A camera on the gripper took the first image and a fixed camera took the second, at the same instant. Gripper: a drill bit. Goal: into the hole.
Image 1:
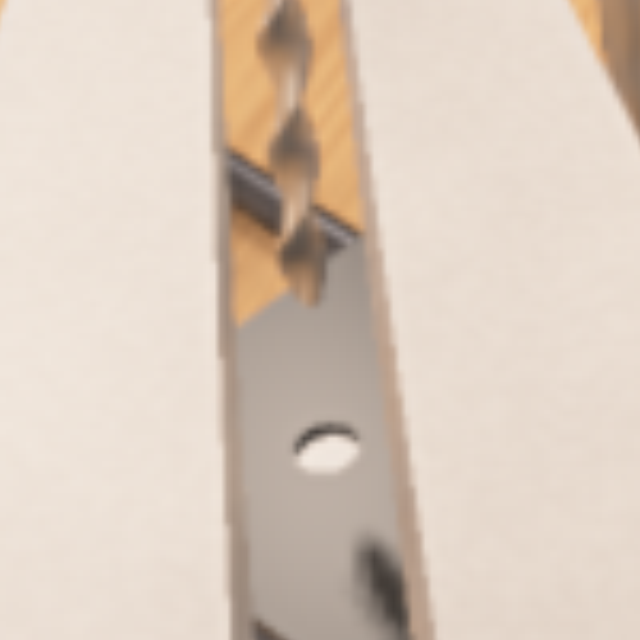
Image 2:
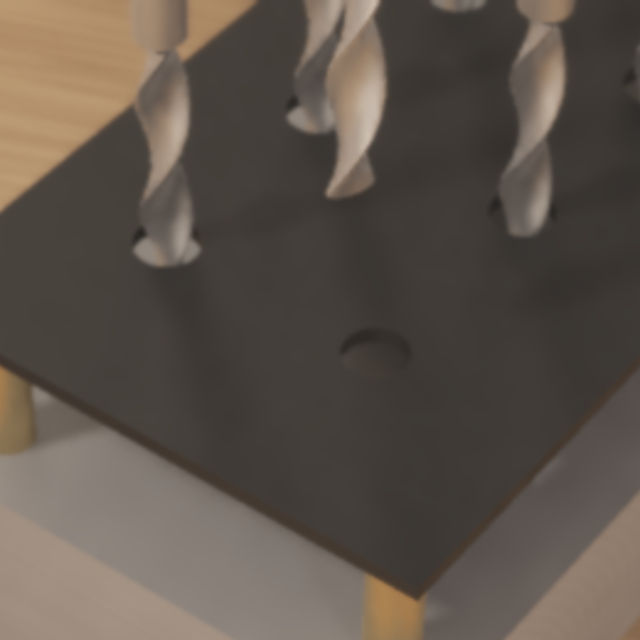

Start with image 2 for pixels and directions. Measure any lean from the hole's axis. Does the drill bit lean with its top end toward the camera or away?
away
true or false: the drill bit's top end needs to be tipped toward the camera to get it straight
true
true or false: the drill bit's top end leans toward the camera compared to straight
false
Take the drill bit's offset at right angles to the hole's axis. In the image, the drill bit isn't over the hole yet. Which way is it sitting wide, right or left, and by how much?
Left, 2.6 mm
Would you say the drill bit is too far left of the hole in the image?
Yes
